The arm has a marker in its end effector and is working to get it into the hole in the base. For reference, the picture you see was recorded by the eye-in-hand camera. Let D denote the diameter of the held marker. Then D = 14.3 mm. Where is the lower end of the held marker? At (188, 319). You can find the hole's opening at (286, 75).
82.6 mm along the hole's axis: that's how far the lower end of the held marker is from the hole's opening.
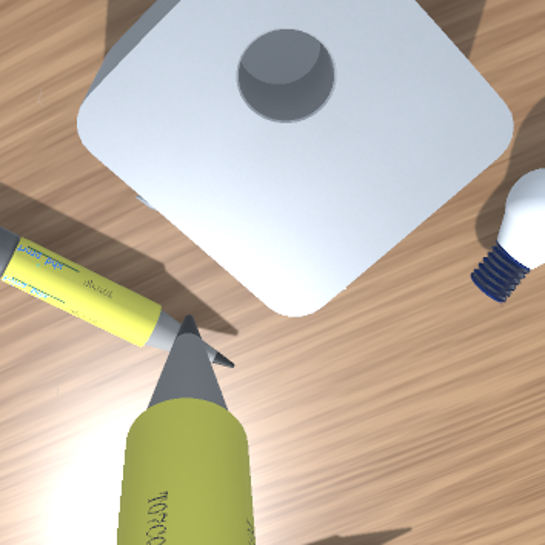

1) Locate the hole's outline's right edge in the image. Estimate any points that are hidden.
(334, 73)
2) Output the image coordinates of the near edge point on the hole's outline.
(284, 29)
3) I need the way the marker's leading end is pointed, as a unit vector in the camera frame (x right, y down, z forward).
[-0.04, -0.52, 0.85]
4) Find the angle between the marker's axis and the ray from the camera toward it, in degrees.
30°
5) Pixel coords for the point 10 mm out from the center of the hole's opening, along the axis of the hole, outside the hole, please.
(289, 88)
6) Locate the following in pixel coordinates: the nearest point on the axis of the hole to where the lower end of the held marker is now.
(325, 233)
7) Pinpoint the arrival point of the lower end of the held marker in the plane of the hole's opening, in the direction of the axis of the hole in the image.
(201, 133)
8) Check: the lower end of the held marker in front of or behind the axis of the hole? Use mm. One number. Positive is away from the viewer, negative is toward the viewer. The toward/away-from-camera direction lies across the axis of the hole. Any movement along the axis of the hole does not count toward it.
12.0
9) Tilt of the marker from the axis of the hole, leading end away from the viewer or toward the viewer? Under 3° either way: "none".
none
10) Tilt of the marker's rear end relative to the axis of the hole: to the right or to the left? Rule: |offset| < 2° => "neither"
neither
